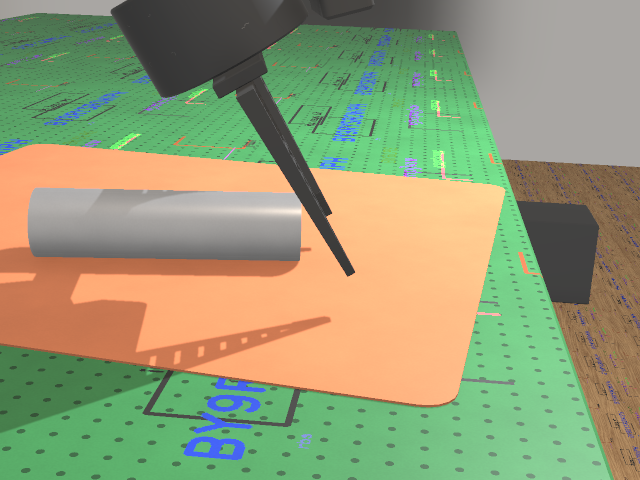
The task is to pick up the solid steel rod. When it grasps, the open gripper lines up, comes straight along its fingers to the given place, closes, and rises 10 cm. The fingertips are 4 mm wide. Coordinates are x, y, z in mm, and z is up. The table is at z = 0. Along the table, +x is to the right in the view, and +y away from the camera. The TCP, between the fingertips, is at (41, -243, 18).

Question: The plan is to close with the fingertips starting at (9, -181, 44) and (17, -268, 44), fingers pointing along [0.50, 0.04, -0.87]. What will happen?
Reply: The fingers miss it, and close on air.
